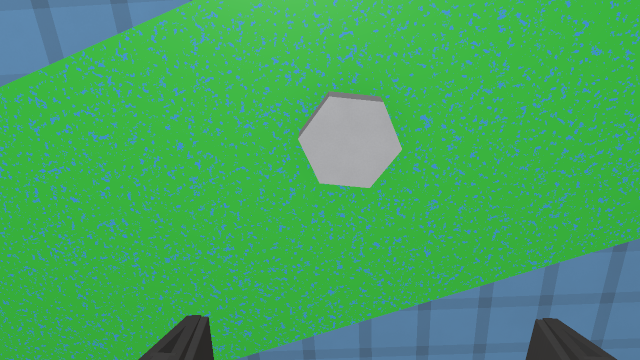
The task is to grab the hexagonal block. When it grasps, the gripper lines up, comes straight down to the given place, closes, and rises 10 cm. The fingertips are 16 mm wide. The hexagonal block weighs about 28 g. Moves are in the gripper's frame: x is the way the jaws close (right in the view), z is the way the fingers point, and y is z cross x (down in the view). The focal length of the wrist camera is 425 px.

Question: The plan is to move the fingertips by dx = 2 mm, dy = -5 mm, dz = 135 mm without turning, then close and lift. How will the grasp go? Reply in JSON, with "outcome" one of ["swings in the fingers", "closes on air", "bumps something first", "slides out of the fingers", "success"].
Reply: {"outcome": "closes on air"}
